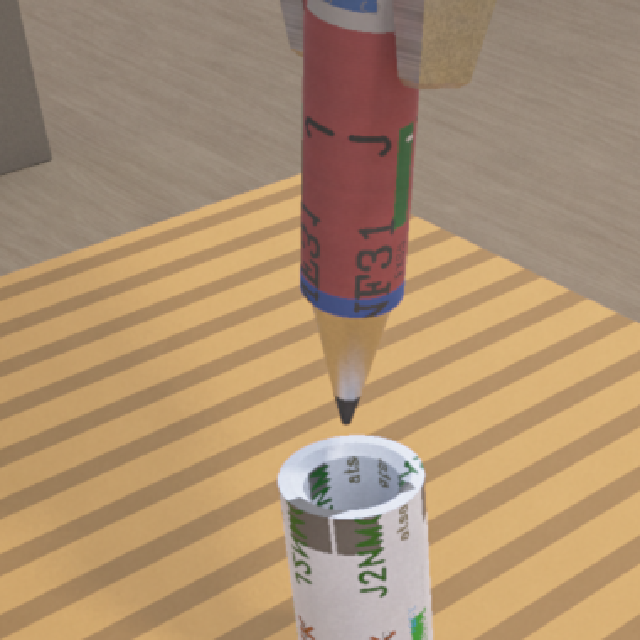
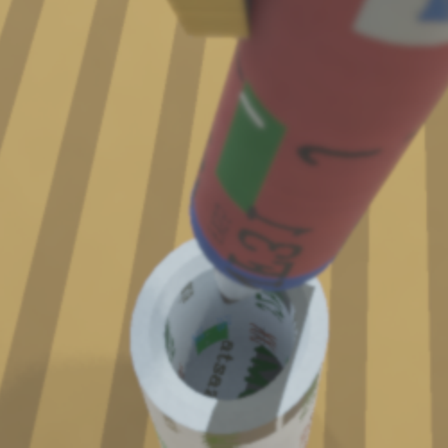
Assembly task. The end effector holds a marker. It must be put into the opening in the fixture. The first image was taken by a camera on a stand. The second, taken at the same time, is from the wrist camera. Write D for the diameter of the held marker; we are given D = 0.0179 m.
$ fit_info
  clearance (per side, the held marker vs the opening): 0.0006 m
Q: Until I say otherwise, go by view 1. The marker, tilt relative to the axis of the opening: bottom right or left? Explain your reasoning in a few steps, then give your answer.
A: Bottom at [346, 422]
50 mm back along its center line: [356, 187]
If it were straight, that would be at [323, 167]
The difference has a component of 31.3 px right
At about 6.12 px/mm, that's 31.3 / 6.12 = 5.1 mm
Its back end leans asin(5.1 / 50) = 6° that way, so its bottom points left
So: left
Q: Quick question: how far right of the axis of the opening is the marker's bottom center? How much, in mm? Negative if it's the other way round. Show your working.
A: Bottom at [346, 422], opening at [351, 475]
Gap along the axis ≈ 12.2 mm
Pushed straight in, it lands at [350, 475]
Its miss has a component of 0.9 px left
Scale that way ≈ 5.19 px/mm
Offset = 0.9 / 5.19 = 0.2 mm
So: -0.2
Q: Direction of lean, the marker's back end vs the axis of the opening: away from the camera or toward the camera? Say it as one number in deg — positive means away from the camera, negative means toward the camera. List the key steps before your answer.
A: If it were straight, the marker would be seen about 58° from end-on
It's seen about 50° from end-on
Its back end leans 58 - 50 = 8° toward the camera, so its bottom points away from the camera
So: -8
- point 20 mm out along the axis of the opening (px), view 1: [343, 386]
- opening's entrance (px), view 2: [230, 324]
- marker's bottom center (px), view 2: [228, 297]
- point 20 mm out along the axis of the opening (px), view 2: [227, 276]
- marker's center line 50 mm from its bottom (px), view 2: [307, 129]
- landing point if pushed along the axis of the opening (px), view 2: [230, 326]
